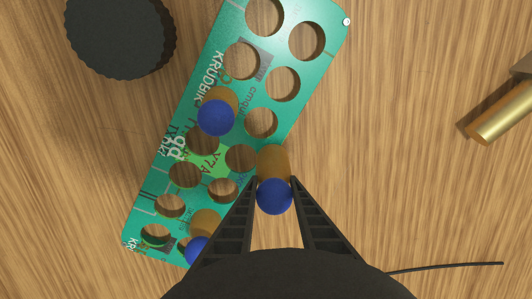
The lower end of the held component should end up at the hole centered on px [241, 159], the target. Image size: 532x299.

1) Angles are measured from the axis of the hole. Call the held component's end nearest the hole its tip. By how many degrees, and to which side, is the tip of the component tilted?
4.4° to the right
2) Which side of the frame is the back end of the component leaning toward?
Left
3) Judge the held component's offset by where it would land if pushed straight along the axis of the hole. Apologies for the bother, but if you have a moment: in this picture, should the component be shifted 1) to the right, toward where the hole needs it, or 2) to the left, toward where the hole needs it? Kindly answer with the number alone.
2
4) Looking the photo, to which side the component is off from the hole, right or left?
Right
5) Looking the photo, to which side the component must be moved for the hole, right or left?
Left
